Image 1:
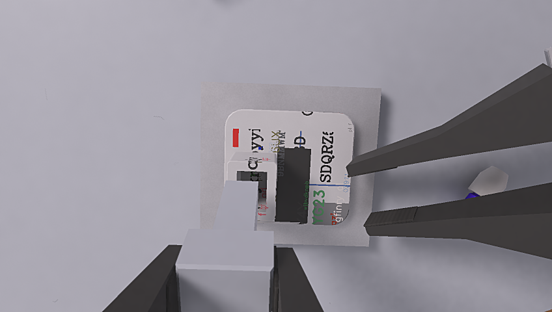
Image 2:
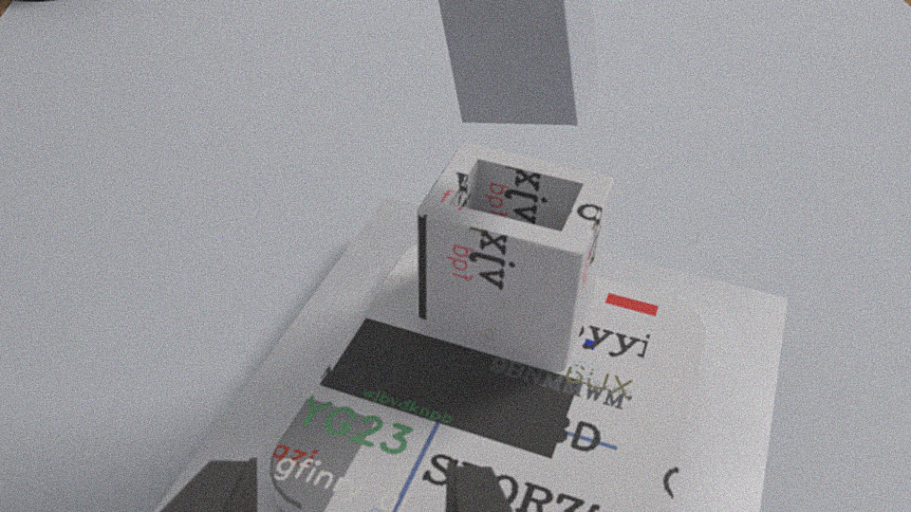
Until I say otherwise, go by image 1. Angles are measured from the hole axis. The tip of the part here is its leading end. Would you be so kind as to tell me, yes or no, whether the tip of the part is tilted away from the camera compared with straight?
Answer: No
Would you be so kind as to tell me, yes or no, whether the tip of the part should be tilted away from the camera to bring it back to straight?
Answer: Yes
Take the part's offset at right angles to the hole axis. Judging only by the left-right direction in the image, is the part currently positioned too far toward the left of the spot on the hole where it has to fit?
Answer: Yes
